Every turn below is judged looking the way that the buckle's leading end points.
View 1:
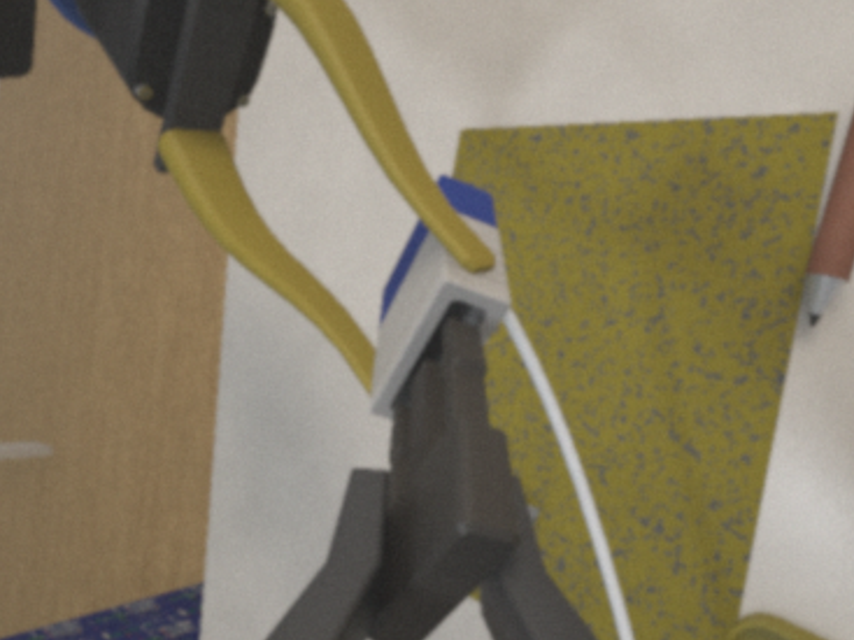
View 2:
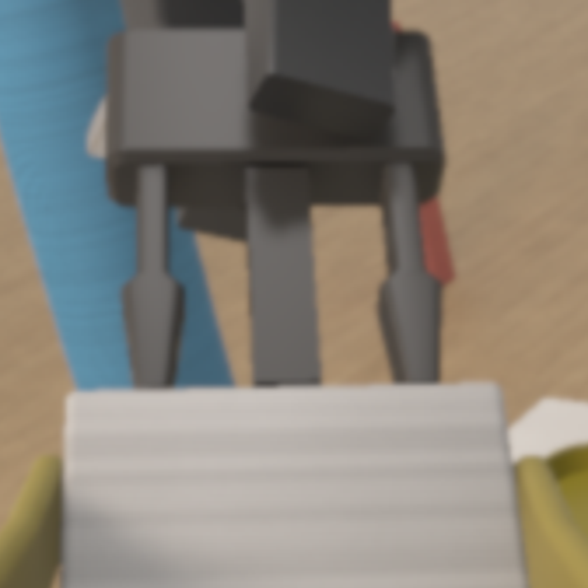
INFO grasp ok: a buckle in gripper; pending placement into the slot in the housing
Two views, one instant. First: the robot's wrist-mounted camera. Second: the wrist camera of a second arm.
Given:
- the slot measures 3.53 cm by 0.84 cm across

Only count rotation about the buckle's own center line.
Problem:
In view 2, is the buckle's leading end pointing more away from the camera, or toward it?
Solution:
toward
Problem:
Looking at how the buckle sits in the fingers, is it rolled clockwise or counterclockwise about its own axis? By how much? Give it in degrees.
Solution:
21° clockwise
